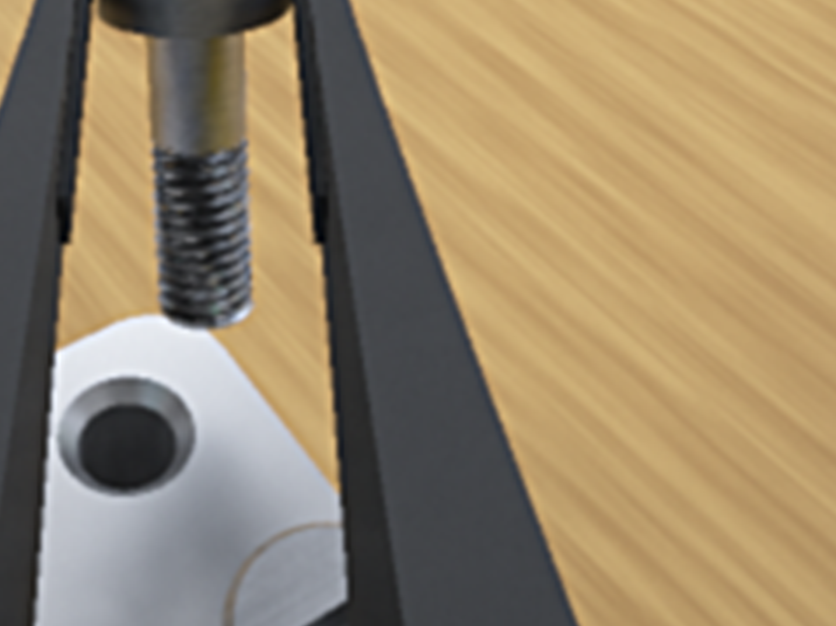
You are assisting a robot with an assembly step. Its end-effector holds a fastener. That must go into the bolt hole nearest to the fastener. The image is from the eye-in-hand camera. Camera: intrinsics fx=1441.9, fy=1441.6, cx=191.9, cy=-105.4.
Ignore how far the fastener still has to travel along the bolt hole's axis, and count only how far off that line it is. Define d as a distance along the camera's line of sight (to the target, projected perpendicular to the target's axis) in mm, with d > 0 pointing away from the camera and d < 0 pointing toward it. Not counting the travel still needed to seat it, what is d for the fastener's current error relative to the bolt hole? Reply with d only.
4.8

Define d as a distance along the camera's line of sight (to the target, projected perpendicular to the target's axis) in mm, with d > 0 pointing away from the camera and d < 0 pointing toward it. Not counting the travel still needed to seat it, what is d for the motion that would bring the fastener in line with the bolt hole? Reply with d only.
-4.8

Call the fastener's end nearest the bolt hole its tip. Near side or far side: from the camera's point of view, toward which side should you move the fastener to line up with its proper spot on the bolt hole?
Near side

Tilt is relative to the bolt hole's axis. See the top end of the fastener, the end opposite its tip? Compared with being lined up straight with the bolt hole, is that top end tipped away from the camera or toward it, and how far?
Away from the camera, 20.2 degrees.

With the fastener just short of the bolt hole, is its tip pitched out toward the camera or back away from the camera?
Out toward the camera

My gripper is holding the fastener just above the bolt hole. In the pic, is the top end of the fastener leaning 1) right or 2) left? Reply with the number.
2

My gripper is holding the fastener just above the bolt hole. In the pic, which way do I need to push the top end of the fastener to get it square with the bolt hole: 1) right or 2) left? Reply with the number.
1

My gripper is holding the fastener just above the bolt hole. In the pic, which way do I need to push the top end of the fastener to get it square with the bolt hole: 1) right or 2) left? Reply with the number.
1

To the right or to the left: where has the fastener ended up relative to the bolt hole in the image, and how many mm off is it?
To the right, 8.5 mm
